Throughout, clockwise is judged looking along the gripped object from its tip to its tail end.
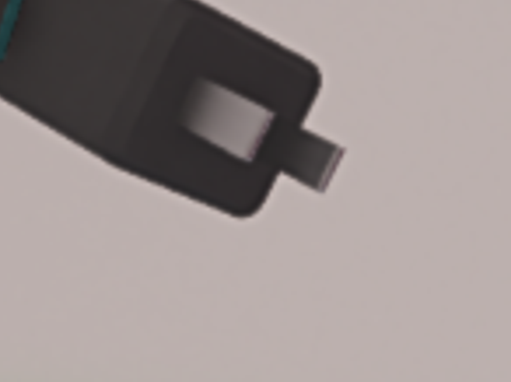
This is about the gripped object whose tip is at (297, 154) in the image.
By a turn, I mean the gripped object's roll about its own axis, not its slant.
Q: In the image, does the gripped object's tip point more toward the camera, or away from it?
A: Toward

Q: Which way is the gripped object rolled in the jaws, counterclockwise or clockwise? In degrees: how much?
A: 10 deg clockwise
